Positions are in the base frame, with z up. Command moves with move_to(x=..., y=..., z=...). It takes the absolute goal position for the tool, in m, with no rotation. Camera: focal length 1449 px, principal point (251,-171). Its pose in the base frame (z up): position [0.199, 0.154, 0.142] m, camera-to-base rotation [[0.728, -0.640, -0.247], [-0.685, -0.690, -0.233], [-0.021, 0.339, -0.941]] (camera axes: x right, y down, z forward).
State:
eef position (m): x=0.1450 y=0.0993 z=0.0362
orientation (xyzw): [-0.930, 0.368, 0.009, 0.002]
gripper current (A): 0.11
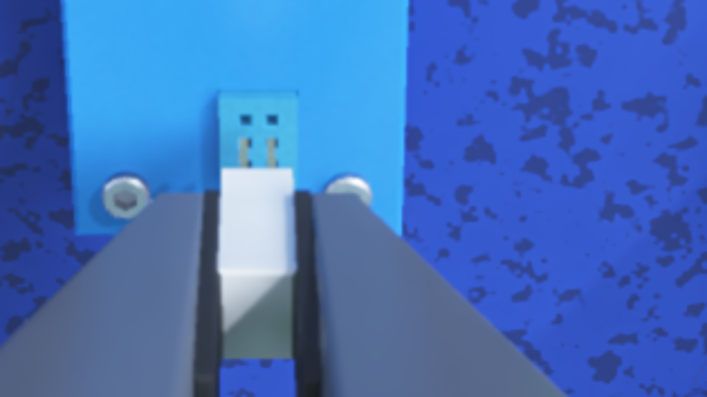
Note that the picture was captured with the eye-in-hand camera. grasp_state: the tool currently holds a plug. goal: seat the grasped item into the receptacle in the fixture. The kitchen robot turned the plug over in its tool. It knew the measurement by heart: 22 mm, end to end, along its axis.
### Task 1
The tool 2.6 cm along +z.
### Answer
move_to(x=0.1450, y=0.0993, z=0.0622)
